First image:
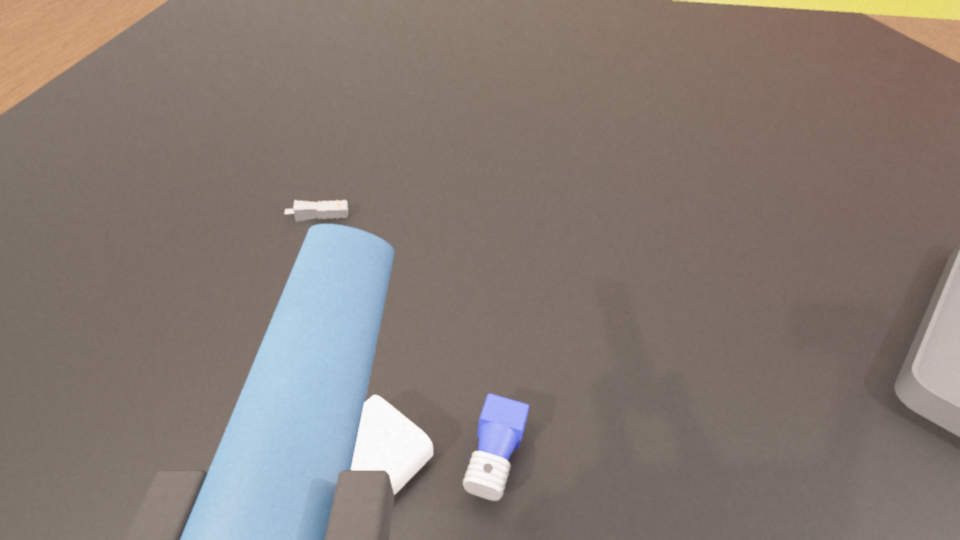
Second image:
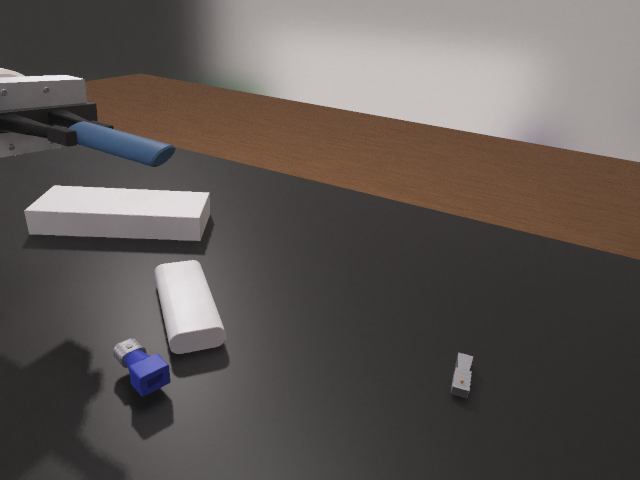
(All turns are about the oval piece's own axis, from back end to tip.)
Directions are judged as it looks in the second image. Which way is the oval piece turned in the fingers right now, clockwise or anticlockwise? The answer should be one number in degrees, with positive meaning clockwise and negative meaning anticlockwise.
-20
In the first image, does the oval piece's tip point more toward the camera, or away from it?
away
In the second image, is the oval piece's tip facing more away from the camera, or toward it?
toward
